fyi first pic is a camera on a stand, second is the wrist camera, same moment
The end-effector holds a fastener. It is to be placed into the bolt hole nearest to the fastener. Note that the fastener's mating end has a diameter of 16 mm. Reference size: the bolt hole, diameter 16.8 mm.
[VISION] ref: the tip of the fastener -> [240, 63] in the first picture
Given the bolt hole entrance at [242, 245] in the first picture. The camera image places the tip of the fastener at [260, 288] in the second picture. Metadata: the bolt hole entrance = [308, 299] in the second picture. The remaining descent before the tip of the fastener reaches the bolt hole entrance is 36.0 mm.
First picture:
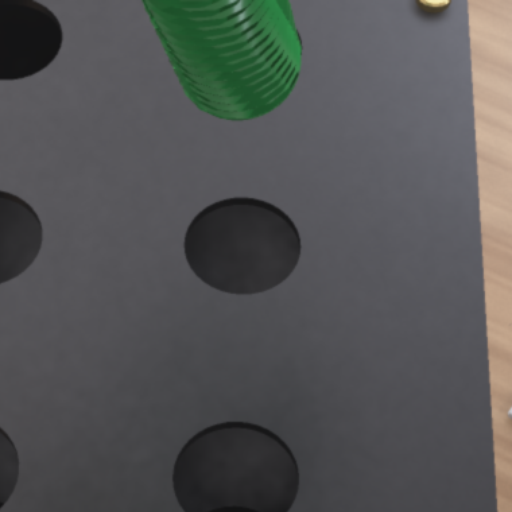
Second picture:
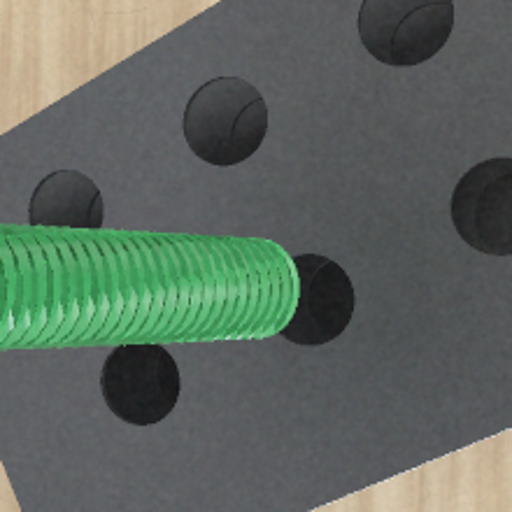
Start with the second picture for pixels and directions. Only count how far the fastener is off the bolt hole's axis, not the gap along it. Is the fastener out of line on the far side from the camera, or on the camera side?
On the camera side, 2.5 mm.

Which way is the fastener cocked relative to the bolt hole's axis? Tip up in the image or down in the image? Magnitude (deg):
1° down

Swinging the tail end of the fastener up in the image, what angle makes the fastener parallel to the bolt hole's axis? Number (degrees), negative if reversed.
-1

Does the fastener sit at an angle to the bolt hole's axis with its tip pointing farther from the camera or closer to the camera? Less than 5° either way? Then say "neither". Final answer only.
Closer

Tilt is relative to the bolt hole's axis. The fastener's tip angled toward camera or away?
toward
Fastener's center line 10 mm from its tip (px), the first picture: [228, 31]
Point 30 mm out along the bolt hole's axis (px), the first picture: [246, 114]
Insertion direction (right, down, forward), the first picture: [-0.04, 0.50, 0.87]
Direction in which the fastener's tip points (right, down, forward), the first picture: [0.12, 0.21, 0.97]
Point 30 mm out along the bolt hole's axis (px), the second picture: [257, 301]
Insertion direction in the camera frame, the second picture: [0.44, 0.00, 0.90]
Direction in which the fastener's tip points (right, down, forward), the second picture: [0.71, 0.00, 0.70]
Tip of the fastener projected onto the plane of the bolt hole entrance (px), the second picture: [321, 288]
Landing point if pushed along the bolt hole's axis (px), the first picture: [236, 226]
